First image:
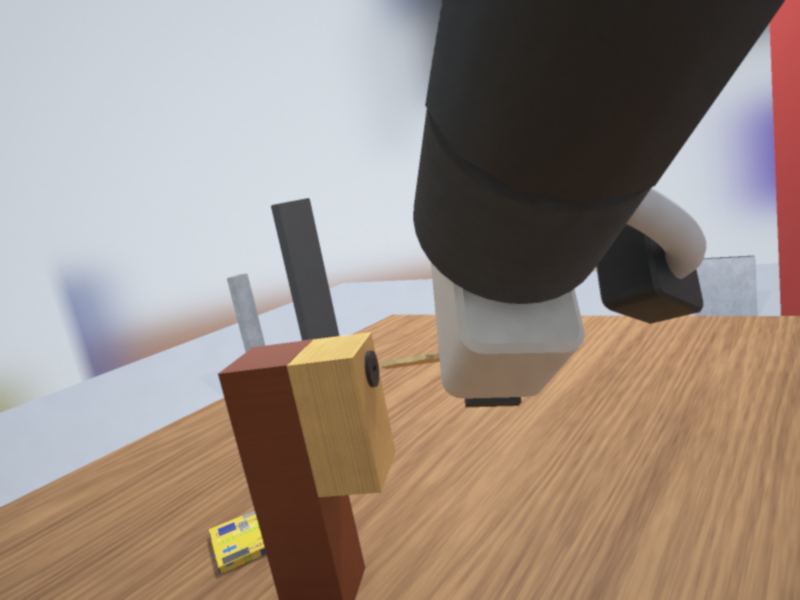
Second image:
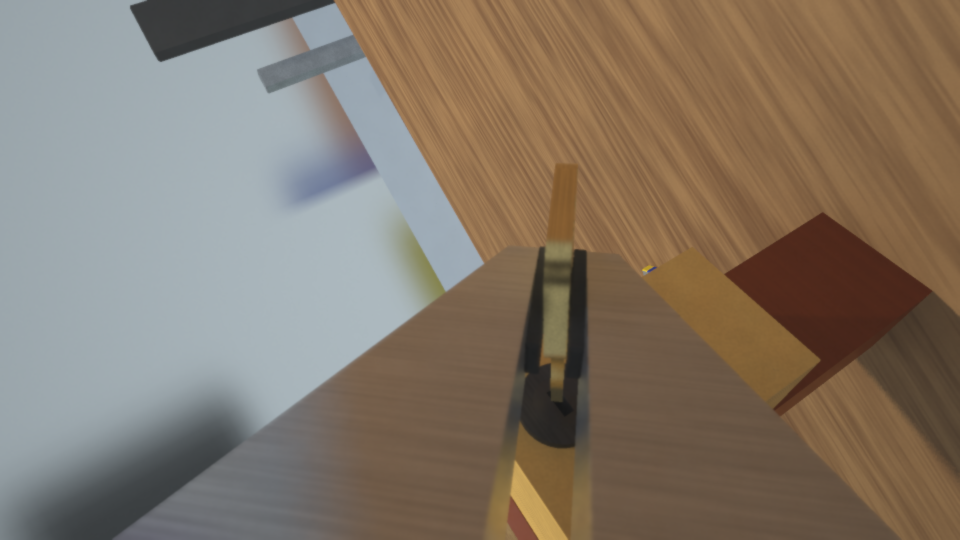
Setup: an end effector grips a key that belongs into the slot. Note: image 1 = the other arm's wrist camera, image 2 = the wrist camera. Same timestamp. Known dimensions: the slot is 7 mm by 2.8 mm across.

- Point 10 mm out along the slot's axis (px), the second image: [563, 383]
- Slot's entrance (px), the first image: [374, 368]
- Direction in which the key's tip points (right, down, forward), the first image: [-0.98, 0.15, 0.10]
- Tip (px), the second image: [556, 397]
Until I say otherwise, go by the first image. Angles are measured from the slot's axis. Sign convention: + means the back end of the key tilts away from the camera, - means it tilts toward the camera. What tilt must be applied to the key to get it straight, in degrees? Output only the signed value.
-6
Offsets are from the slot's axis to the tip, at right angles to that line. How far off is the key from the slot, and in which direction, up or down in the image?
1.2 mm up
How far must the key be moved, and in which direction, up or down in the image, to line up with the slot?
1.2 mm down
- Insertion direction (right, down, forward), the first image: [-0.97, 0.14, 0.20]
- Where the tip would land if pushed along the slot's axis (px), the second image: [555, 404]
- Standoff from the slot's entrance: 3.9 mm
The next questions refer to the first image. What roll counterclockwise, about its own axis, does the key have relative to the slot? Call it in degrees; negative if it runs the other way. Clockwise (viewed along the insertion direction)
-41
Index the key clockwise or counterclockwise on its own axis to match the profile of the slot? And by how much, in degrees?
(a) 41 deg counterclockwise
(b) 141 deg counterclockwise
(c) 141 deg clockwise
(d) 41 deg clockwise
a
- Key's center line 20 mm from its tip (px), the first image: [417, 360]
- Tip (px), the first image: [381, 365]
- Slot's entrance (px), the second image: [560, 401]
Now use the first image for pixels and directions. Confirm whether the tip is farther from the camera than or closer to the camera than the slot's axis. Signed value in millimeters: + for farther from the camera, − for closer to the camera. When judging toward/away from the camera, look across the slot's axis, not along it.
-0.4
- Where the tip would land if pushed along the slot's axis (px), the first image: [374, 366]
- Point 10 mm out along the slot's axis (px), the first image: [392, 366]
